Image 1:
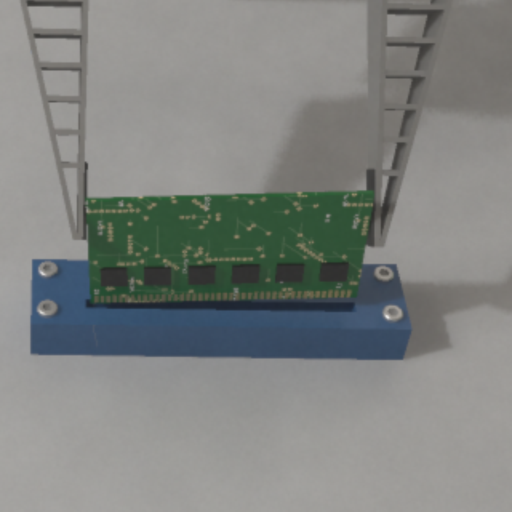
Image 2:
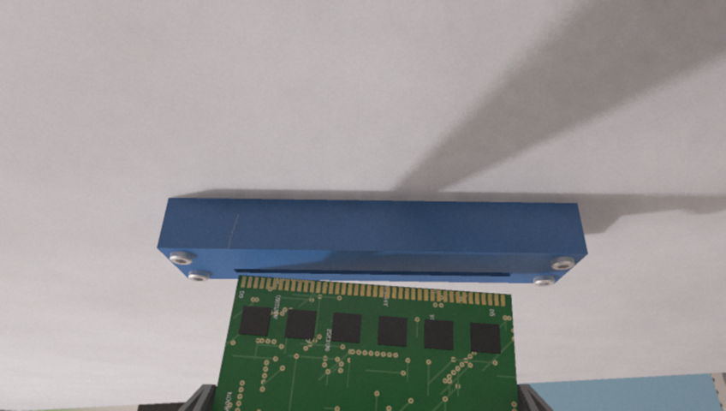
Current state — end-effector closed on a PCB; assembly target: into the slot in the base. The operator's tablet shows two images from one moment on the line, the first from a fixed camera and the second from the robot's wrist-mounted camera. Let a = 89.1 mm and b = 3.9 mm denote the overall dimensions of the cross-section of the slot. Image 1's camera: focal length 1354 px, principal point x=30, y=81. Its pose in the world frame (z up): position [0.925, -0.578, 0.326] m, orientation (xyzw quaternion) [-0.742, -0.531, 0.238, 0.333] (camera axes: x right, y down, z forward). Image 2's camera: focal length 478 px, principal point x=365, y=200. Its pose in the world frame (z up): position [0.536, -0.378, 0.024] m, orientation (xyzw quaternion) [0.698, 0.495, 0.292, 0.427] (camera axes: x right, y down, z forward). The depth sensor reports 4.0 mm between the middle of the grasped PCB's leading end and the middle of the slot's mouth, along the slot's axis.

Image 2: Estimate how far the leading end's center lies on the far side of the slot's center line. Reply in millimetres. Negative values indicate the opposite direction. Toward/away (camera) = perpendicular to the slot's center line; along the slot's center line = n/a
0
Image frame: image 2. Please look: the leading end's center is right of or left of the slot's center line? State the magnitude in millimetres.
0 mm
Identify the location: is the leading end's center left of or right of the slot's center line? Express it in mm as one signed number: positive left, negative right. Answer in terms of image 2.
0
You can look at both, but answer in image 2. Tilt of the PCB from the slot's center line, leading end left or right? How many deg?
3° right
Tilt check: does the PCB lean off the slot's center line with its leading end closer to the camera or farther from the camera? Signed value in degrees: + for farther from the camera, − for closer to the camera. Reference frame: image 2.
-1
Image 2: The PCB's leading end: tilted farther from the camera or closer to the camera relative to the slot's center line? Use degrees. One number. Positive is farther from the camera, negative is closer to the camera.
-1
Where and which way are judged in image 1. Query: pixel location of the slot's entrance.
x=220, y=305
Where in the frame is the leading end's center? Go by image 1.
x=222, y=298
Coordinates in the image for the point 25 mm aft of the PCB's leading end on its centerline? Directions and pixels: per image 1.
x=225, y=249
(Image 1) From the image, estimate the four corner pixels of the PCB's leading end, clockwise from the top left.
x=96, y=299, x=349, y=293, x=350, y=297, x=96, y=303
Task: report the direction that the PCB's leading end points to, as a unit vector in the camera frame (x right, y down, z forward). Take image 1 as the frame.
[0.06, 0.73, 0.68]
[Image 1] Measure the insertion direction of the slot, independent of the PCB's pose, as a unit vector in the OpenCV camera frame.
[0.00, 0.75, 0.66]
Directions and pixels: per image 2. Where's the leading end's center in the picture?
x=373, y=285
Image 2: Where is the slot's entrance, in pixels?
x=372, y=272
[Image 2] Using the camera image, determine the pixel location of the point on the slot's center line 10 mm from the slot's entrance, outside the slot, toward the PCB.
x=372, y=303
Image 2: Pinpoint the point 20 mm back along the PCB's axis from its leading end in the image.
x=369, y=349
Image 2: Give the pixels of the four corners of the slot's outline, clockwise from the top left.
x=233, y=268, x=512, y=272, x=509, y=276, x=236, y=272
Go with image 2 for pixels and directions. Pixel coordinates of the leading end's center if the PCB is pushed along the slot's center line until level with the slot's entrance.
x=373, y=273
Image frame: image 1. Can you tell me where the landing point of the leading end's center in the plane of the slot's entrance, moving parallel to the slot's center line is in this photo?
x=221, y=306
